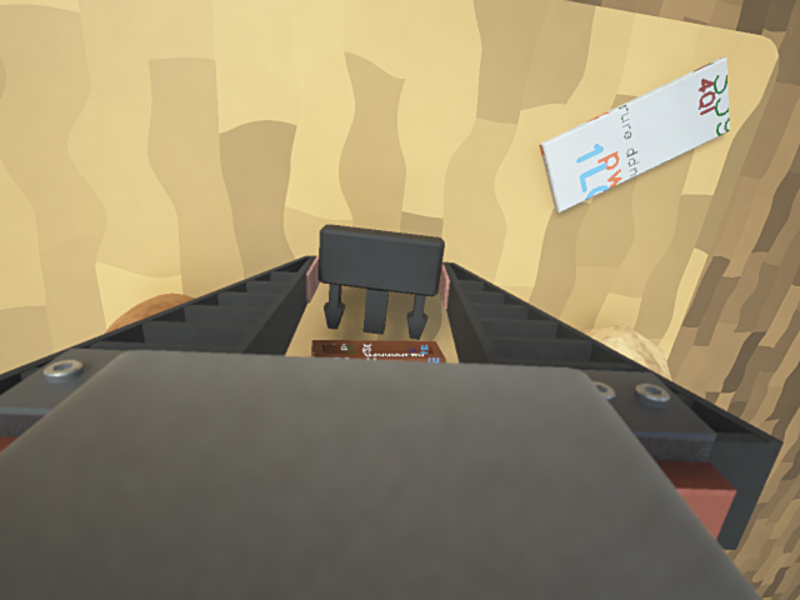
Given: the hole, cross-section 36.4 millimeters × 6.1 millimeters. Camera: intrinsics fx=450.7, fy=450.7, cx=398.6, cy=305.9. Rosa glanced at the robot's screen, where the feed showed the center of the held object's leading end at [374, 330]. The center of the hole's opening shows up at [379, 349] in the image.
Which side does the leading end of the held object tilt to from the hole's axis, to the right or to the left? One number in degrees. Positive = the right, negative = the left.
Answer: 1
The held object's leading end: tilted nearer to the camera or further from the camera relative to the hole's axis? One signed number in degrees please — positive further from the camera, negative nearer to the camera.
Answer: 1
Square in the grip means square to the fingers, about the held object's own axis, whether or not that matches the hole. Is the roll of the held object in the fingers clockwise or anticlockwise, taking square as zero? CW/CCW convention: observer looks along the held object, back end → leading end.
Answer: clockwise
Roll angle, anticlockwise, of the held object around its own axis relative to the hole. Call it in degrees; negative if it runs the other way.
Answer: -16
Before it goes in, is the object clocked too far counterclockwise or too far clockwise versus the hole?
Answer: clockwise
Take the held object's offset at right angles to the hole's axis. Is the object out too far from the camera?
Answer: Yes
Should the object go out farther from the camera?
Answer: No
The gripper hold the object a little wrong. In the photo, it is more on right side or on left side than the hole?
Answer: Left side
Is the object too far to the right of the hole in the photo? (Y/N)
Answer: N
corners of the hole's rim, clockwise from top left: [322, 344], [429, 344], [434, 353], [323, 353]
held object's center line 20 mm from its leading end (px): [379, 277]
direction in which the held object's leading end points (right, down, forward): [-0.10, 0.91, 0.41]
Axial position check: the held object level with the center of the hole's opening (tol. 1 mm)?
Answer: yes
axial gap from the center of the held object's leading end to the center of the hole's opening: 1 mm
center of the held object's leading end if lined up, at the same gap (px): [379, 347]
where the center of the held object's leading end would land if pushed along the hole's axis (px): [374, 332]
